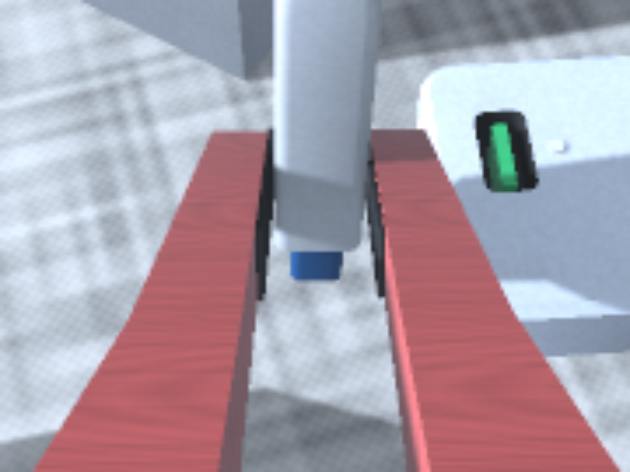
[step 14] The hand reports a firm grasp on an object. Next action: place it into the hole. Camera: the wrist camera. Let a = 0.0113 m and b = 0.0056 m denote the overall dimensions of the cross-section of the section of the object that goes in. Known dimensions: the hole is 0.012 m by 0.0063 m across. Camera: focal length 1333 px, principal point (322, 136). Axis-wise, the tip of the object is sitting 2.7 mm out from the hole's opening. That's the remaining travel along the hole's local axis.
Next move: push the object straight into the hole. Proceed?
No. Turn the object 3° counterclockwise, as seen from its tail end. Move the object 21 mm right and 17 mm farther from the camera. Then push it straight in.

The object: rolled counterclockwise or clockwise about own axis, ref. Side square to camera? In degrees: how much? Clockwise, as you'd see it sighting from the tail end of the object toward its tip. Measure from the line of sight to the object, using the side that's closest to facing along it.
3° counterclockwise

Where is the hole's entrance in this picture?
(505, 150)

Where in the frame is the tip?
(315, 239)

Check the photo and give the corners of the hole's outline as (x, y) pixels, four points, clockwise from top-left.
(472, 112), (524, 109), (540, 190), (486, 193)

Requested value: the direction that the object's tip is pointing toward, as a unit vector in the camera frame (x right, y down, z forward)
[-0.03, 0.62, 0.78]

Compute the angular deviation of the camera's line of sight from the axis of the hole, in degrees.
37

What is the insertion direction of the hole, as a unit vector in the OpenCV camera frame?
[0.01, 0.61, 0.79]

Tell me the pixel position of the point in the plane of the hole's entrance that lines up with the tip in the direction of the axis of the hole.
(315, 252)
